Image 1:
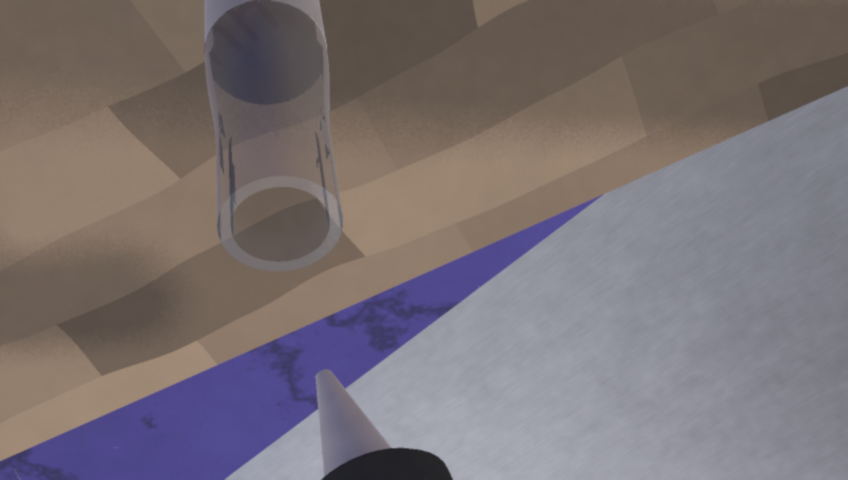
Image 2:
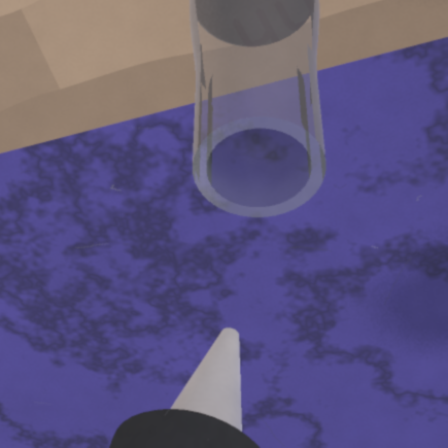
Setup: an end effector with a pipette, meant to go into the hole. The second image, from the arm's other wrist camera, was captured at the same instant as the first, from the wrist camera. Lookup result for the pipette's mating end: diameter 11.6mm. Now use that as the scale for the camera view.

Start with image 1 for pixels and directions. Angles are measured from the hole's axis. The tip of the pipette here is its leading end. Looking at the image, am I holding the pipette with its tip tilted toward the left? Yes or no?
Yes
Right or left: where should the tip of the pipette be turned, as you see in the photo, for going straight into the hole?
right
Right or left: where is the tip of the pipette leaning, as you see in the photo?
left
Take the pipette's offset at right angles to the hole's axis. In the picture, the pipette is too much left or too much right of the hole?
Too much right
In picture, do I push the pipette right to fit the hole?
No
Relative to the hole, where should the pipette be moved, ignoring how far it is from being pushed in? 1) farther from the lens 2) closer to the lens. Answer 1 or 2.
1
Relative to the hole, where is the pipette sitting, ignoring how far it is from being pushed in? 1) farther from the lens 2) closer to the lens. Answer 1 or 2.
2
